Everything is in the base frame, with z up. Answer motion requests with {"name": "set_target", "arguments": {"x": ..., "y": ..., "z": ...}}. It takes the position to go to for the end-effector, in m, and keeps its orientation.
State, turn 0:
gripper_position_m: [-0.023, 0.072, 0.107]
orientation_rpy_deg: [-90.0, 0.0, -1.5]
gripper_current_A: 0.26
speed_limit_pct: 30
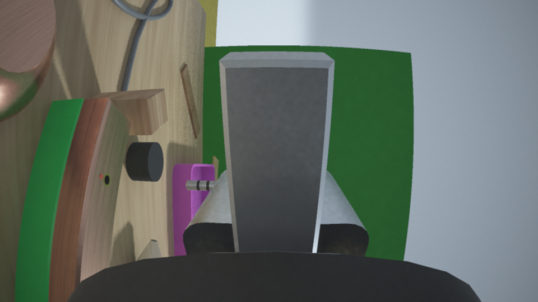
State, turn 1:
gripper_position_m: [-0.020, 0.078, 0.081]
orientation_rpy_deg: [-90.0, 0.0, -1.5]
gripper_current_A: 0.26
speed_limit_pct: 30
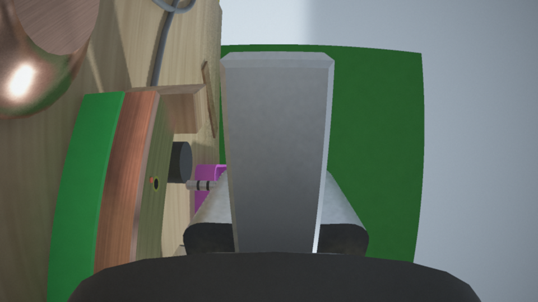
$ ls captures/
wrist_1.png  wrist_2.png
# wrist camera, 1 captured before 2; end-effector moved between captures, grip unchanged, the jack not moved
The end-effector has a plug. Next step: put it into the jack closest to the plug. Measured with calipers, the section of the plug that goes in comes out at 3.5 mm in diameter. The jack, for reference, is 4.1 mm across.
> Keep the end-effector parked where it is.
{"name": "set_target", "arguments": {"x": -0.020, "y": 0.078, "z": 0.081}}

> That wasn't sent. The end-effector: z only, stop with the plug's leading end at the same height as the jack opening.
{"name": "set_target", "arguments": {"x": -0.020, "y": 0.078, "z": 0.069}}
